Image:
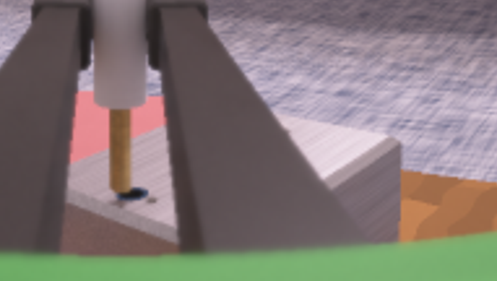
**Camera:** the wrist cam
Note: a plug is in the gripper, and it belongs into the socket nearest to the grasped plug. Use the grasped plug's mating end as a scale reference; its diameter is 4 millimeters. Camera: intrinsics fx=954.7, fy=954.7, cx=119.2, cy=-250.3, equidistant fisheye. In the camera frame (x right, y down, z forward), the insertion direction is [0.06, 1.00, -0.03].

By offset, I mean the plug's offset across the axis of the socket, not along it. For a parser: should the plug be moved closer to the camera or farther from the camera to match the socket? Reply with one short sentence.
It should be moved farther from the camera.
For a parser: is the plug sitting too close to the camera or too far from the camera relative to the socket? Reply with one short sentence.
It is too close to the camera.
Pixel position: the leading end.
(120, 190)
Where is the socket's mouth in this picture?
(132, 194)
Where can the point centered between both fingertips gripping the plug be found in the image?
(119, 6)
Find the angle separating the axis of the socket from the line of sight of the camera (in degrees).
65°
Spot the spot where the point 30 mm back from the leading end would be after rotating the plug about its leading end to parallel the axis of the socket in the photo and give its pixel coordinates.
(110, 37)
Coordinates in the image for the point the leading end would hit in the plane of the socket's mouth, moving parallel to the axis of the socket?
(121, 199)
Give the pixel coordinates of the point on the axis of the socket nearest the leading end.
(131, 186)
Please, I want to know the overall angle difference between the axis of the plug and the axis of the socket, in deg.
3°
